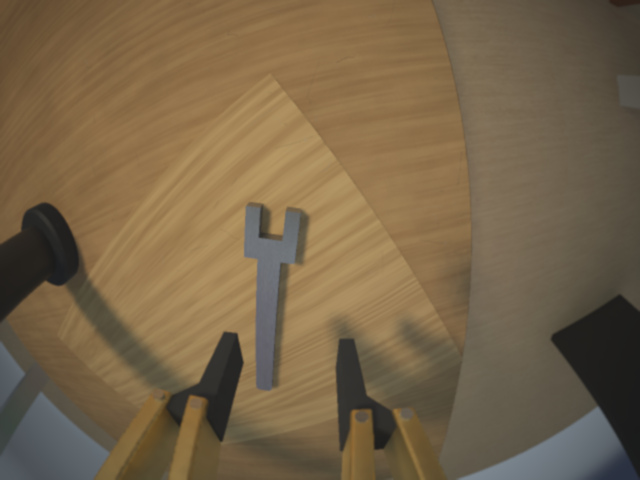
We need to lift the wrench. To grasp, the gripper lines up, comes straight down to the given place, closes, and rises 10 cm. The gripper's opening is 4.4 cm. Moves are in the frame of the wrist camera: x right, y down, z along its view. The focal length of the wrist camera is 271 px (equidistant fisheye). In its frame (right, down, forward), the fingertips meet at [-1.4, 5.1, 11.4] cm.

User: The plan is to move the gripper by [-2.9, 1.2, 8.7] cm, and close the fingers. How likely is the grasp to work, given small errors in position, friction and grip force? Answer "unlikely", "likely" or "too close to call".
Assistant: unlikely
